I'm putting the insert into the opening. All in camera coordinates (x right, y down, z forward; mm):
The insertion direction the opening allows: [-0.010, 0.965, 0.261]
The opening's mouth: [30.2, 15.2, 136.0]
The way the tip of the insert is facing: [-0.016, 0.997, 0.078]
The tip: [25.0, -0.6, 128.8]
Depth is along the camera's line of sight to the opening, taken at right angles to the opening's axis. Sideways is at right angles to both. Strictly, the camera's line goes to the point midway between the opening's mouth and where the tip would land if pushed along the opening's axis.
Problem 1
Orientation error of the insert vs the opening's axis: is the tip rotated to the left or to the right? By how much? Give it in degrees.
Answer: 2° right
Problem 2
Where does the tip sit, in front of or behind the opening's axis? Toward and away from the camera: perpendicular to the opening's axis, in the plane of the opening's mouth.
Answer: In front
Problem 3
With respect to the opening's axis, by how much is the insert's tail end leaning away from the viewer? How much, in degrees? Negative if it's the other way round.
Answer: 10
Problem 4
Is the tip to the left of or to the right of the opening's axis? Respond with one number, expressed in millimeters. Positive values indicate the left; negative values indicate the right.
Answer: 5
